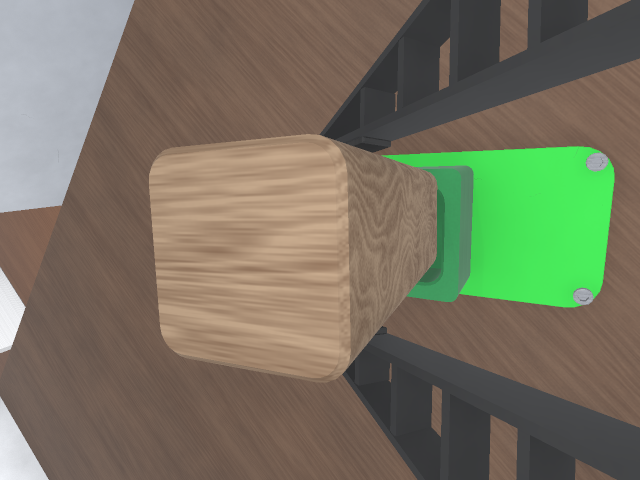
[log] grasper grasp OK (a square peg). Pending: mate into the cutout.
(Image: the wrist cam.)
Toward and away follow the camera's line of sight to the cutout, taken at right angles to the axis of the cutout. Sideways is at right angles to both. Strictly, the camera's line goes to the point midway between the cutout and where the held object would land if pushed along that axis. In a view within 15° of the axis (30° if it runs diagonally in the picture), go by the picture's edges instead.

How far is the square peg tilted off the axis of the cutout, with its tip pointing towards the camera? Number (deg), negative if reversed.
-8

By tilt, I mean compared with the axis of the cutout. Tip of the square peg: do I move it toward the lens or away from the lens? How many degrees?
Toward the lens, 8°

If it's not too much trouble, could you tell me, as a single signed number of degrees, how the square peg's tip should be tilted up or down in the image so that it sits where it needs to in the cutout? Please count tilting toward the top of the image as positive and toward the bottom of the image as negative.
+2°

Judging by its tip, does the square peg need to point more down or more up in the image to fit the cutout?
up

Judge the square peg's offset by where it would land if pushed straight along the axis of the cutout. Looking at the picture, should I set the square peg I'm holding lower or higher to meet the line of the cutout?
lower

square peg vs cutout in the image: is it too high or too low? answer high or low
high
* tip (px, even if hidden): [388, 219]
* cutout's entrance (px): [393, 234]
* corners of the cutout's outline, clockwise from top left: [349, 187], [442, 186], [440, 285], [352, 274]
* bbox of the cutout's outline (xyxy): [349, 186, 442, 285]
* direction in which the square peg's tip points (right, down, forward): [0.40, -0.12, 0.91]
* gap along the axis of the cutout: 3.2 mm
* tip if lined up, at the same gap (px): [390, 236]
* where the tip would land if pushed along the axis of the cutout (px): [391, 218]
